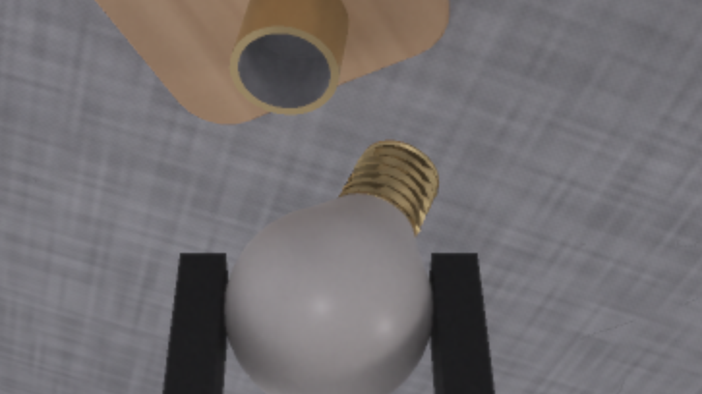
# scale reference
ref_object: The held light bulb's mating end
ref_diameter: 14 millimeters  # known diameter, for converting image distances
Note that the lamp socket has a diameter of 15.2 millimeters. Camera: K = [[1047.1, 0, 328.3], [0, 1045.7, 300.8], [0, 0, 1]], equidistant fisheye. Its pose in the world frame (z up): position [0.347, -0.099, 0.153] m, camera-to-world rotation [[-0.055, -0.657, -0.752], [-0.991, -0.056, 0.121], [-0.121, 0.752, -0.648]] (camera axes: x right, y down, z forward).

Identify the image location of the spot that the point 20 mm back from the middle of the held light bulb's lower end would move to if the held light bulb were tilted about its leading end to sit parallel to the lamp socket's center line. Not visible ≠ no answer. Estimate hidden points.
(390,261)
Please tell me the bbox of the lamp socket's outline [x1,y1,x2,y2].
[238, 33, 330, 108]
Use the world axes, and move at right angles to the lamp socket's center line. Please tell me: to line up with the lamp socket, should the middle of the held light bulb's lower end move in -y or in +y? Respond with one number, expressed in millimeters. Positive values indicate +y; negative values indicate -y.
19.4
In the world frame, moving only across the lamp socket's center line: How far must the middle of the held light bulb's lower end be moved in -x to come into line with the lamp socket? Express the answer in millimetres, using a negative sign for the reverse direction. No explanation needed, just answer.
-12.9
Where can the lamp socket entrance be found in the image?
(284,71)
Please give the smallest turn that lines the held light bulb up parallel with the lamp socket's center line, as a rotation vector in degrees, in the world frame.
[15, -1, 0]
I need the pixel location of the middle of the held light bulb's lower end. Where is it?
(400,171)
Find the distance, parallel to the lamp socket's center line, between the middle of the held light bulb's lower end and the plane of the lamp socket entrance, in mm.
8.8 mm
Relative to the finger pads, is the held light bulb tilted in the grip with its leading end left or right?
right
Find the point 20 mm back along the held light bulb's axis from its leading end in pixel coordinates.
(357,255)
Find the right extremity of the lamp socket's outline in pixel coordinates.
(330,79)
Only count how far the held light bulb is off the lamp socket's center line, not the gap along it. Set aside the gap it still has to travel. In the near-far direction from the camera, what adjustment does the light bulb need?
Move it nearer the camera.
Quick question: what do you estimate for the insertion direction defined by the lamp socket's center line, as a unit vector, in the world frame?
[0.00, 0.00, -1.00]
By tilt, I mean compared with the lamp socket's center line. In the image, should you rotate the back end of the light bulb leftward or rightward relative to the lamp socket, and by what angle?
Rightward, 15°
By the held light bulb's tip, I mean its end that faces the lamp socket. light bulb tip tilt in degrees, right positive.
15
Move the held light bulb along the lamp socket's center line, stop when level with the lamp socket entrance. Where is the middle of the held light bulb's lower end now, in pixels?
(404,137)
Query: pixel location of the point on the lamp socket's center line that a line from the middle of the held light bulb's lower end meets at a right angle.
(275,105)
